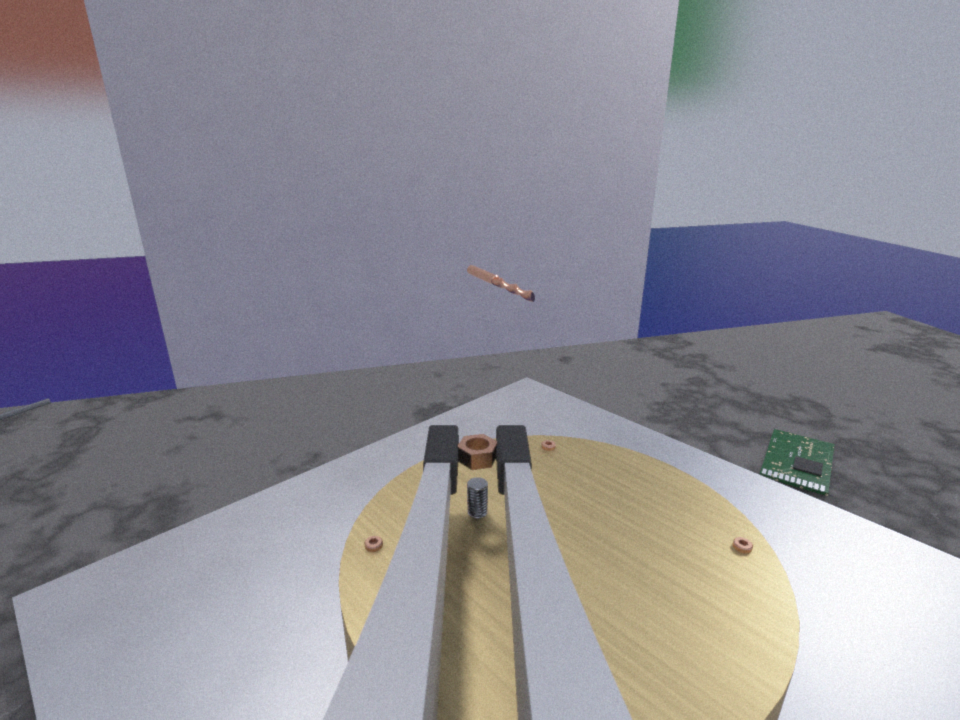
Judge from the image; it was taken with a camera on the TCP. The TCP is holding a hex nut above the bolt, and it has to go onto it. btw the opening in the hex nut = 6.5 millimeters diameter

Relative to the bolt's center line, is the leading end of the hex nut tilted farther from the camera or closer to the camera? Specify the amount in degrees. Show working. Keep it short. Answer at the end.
If it were straight, the hex nut would be seen about 56° from end-on
It's seen about 57° from end-on
Its top leans 57 - 56 = 1° farther from the camera, so its leading end points closer to the camera
Answer: closer, 1 degree
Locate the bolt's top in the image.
[477, 483]
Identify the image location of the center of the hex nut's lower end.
[477, 459]
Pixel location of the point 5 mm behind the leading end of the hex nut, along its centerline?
[477, 444]
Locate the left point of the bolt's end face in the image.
[467, 483]
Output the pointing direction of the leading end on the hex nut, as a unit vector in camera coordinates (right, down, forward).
[0.00, 0.92, 0.39]
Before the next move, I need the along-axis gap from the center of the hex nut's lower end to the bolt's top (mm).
7.7 mm
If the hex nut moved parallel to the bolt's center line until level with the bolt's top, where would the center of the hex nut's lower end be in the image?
[477, 483]
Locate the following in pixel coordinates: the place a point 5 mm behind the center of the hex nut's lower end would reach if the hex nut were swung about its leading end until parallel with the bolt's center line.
[477, 444]
